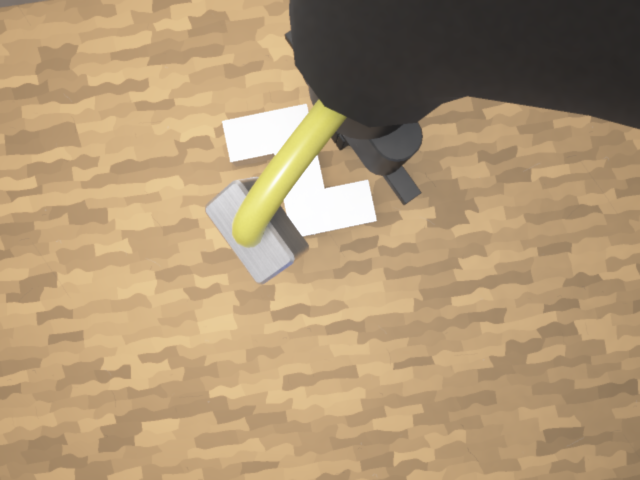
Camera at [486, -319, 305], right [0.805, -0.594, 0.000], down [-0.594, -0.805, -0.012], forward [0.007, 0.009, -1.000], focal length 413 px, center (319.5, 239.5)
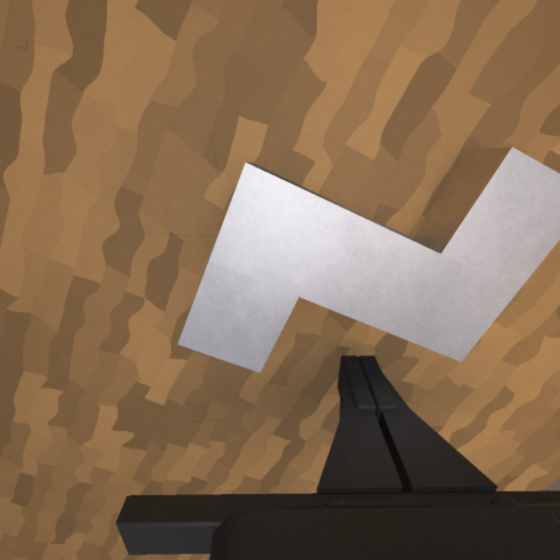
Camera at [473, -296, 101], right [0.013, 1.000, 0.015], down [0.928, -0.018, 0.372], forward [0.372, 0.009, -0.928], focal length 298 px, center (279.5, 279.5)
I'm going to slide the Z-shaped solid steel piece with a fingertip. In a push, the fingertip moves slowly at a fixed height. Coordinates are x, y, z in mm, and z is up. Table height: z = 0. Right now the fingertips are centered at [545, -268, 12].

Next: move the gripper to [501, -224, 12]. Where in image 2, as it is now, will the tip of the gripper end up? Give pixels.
[504, 255]

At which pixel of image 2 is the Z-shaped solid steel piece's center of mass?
[359, 265]

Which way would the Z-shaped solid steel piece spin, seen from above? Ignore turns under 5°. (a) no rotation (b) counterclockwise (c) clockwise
b
